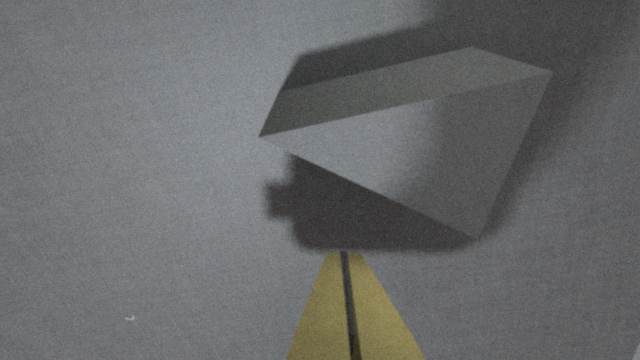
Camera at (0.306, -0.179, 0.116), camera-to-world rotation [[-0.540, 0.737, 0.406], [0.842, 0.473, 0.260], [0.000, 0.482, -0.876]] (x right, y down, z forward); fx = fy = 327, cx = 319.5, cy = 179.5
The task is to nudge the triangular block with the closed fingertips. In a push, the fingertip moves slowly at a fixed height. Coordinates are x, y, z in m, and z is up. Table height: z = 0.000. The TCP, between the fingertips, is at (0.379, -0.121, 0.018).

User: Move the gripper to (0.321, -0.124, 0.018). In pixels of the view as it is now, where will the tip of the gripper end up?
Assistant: (435, 149)

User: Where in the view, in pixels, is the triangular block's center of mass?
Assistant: (408, 127)

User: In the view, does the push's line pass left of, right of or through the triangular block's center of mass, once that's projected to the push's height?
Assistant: Right of it

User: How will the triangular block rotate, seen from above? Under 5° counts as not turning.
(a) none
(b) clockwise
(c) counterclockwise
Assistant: c
